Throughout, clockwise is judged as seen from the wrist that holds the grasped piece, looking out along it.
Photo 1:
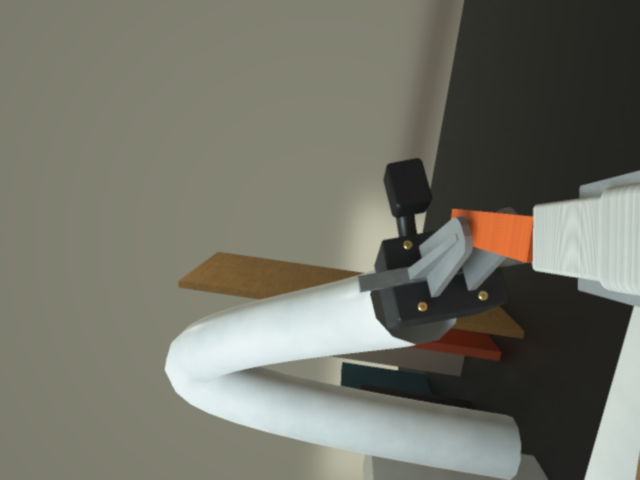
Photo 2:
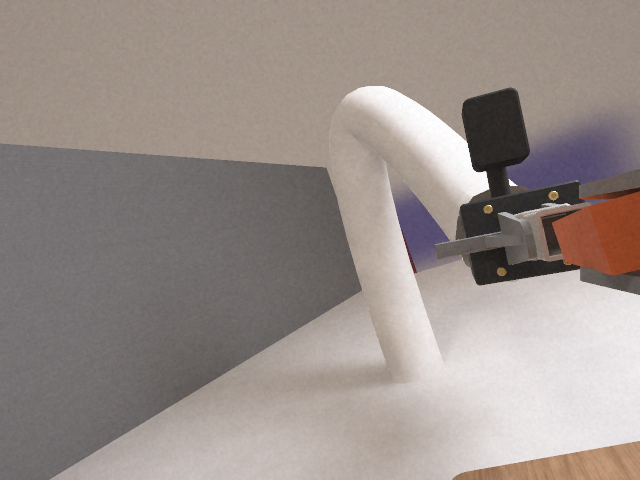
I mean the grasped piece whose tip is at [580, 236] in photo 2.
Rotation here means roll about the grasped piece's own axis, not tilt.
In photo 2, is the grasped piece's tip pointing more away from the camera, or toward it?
Away

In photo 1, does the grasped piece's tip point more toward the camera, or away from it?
Toward

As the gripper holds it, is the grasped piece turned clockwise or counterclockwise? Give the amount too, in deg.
Counterclockwise, 16.3 degrees
